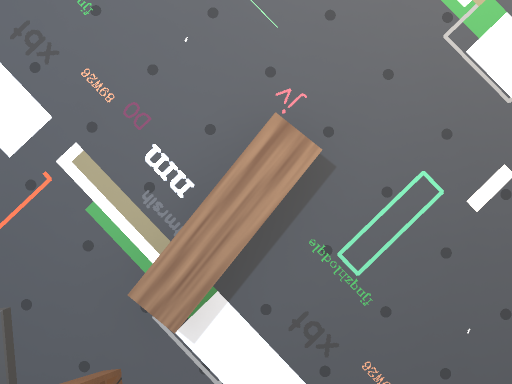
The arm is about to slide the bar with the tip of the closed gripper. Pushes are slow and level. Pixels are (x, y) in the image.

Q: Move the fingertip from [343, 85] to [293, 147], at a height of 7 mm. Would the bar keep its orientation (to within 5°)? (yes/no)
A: yes
